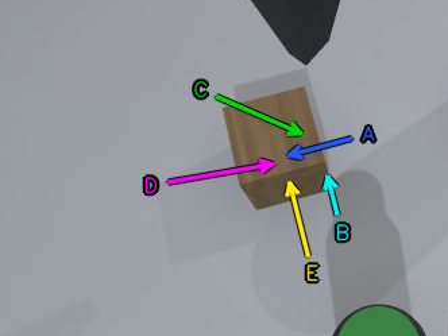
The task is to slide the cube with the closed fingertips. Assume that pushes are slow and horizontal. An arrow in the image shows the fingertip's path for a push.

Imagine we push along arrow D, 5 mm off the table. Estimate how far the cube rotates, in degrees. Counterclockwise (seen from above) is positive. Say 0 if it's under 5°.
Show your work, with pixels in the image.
The push goes from [168, 182] to [272, 164].
In the image, it goes mostly right.
The center of mass is at [279, 150]. Projected to the push's height, it's at [284, 161].
The push's line passes through the center of mass.
Pushing right, through the center of mass, slides it with almost no turn.
Answer: 0
